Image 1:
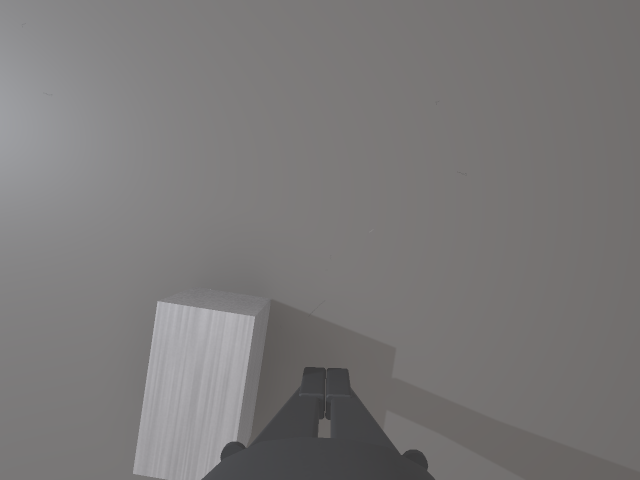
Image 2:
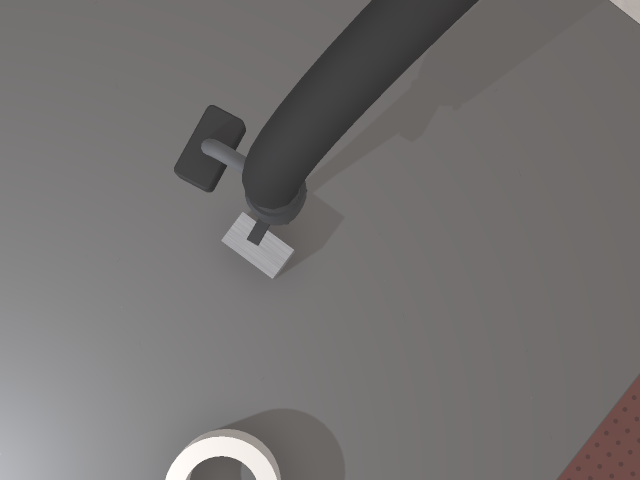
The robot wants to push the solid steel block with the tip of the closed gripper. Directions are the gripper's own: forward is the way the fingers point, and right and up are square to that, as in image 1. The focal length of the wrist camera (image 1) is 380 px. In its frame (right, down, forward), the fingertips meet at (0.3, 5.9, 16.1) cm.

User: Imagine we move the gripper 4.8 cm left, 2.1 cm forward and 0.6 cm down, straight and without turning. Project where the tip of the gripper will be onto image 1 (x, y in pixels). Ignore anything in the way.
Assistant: (226, 369)

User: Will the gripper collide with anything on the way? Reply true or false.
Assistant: true

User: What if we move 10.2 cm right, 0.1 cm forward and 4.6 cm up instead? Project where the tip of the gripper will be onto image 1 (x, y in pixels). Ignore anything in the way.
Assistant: (572, 278)

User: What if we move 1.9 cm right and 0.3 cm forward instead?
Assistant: (370, 377)

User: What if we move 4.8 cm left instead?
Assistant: (214, 373)

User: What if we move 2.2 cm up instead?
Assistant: (327, 326)
